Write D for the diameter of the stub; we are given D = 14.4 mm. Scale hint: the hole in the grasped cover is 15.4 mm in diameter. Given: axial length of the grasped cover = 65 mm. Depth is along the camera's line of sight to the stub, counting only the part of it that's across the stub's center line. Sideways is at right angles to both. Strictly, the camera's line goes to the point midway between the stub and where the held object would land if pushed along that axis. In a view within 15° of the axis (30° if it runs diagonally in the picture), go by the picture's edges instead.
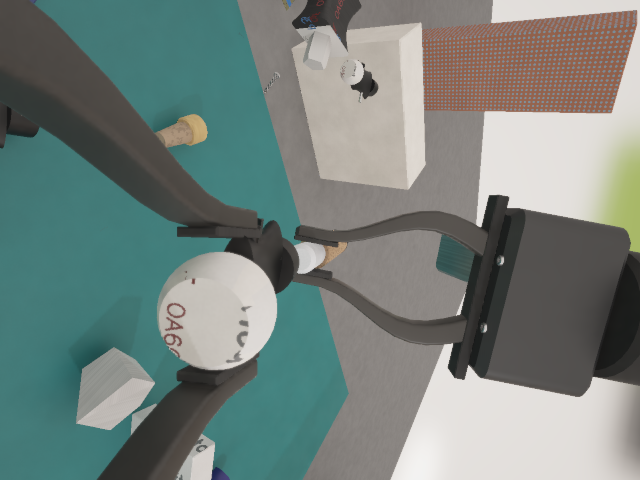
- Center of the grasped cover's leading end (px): (273, 261)
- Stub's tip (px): (300, 259)
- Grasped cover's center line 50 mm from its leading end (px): (227, 301)
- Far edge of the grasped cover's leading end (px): (251, 271)
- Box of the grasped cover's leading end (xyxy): [248, 235, 299, 286]
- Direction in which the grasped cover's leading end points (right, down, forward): [0.12, -0.16, 0.98]
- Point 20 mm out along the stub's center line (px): (289, 264)
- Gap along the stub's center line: 38.2 mm
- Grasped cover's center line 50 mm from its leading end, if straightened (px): (212, 285)
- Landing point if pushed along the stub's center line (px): (298, 251)
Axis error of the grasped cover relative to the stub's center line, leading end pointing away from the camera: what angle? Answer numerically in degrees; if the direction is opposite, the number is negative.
2
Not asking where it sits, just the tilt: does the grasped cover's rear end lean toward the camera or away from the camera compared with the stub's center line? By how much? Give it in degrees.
Toward, 2 degrees
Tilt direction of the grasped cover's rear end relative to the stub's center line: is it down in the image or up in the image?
Down
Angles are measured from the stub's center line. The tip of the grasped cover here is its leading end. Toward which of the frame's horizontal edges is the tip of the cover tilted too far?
Toward the top edge
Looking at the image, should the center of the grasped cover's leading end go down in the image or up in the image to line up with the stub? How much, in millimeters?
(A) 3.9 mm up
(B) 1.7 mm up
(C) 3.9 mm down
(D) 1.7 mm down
C
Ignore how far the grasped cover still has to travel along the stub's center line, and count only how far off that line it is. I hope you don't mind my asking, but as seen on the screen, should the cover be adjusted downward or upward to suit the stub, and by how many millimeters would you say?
Downward, 3.9 mm
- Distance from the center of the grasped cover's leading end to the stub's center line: 4.0 mm
